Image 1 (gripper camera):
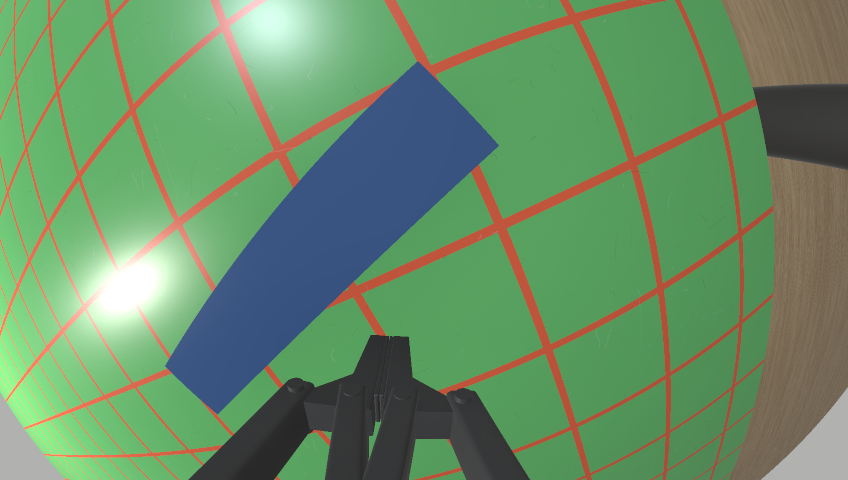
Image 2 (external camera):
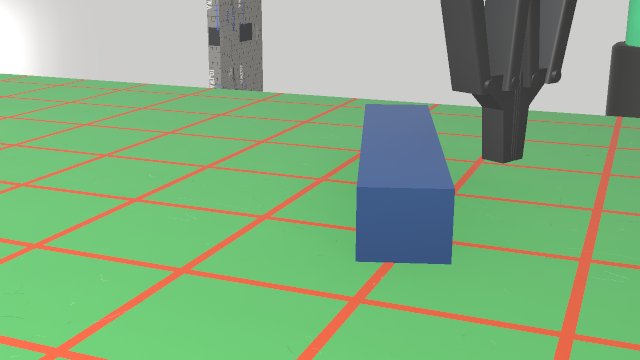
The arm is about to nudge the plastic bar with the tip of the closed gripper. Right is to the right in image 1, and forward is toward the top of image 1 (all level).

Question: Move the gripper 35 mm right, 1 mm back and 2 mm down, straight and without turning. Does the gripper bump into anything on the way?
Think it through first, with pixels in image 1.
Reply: Path of the gripper's tip: [389, 348] to [492, 347]
Height above the table: 15 mm to 13 mm
Nothing is in the way.
Answer: No.
